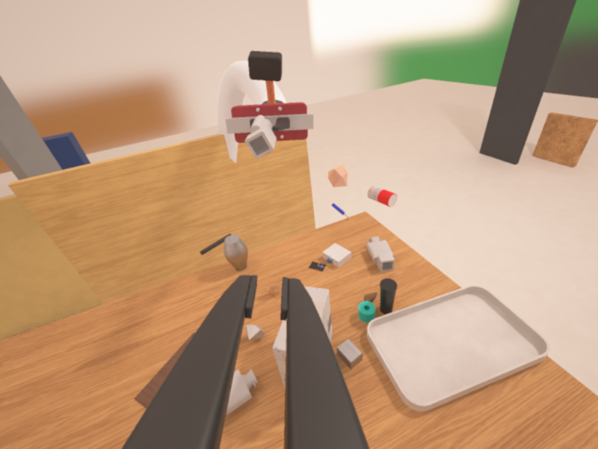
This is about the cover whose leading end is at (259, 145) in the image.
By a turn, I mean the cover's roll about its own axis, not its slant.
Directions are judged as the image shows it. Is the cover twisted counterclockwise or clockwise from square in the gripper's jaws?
Counterclockwise
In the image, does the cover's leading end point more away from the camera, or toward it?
Toward
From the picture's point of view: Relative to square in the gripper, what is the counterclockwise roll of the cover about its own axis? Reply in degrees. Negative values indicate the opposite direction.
26
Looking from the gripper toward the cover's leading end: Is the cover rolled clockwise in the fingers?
Yes
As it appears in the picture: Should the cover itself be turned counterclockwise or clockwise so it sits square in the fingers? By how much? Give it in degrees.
Clockwise, 26°
